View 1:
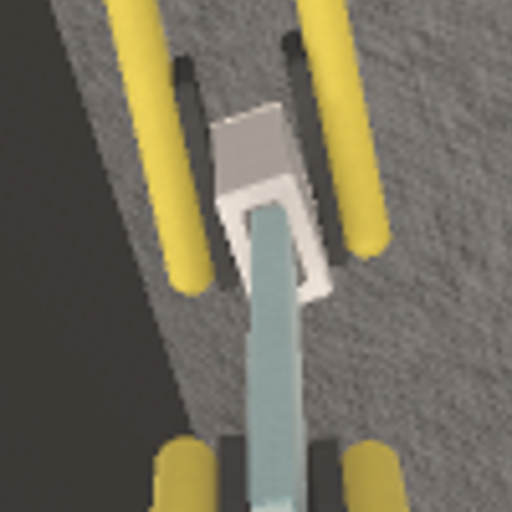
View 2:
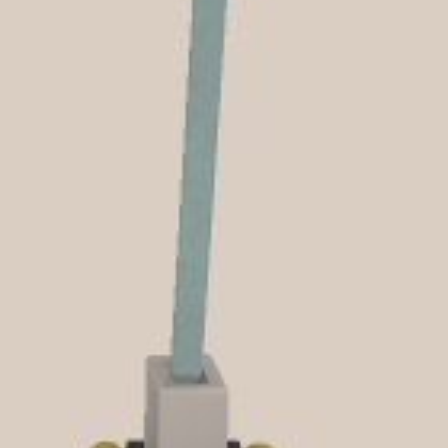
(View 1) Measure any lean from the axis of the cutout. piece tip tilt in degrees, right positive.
2
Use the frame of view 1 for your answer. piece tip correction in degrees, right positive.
-2
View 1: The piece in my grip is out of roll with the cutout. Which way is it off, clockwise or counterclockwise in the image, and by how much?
Clockwise, by 10°.
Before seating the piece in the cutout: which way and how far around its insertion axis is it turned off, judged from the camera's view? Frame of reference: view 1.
clockwise 10°
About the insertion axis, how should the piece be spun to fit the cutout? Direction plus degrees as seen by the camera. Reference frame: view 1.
CCW 10°
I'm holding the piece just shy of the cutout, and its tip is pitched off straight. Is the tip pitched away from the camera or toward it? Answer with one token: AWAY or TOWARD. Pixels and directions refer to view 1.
TOWARD
